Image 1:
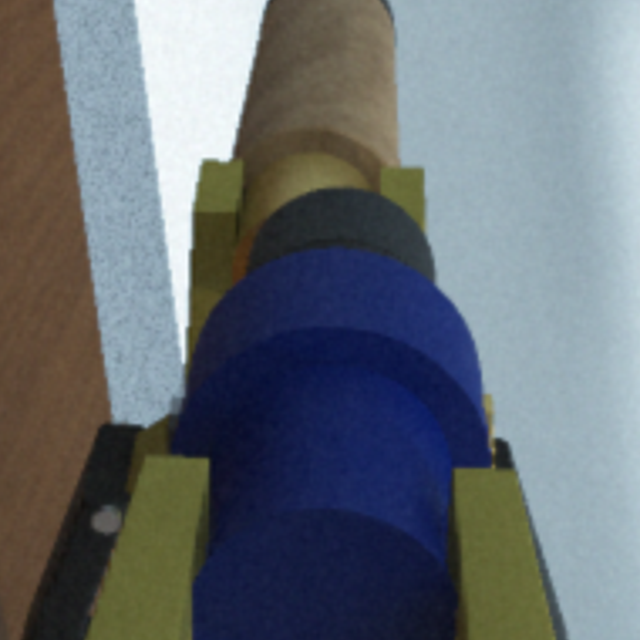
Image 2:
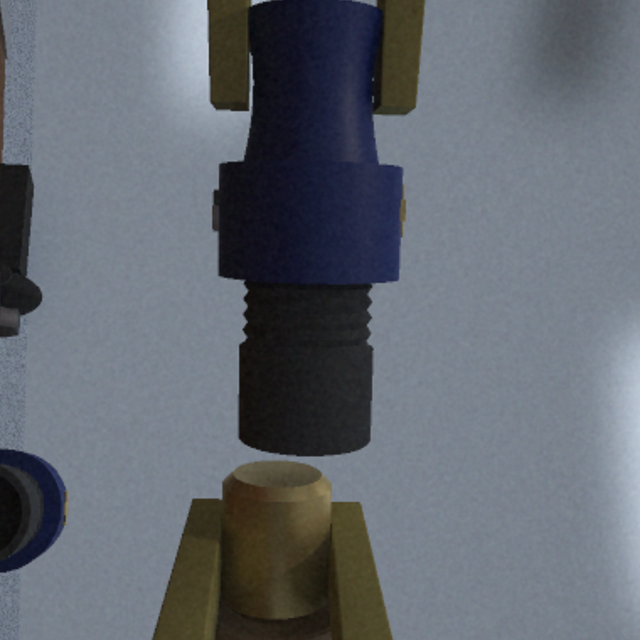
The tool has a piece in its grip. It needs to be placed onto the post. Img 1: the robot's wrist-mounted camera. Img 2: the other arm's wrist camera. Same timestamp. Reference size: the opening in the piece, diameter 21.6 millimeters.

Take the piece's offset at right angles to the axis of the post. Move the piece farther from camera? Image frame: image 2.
No

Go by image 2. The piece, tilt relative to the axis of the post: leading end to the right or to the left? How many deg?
0 deg
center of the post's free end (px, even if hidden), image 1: [305, 281]
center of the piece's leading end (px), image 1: [341, 274]
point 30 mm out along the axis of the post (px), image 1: [295, 382]
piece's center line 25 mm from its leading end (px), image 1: [337, 356]
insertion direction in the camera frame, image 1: [0.00, -0.28, 0.96]
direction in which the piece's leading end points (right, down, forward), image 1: [0.00, -0.27, 0.96]
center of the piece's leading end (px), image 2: [304, 438]
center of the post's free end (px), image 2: [277, 473]
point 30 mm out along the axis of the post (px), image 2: [281, 318]
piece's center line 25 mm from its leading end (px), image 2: [307, 311]
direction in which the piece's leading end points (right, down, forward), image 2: [-0.02, 0.99, 0.10]
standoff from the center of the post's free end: 6 mm
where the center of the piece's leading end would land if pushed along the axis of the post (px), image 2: [303, 467]
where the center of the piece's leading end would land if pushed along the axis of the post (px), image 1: [341, 256]
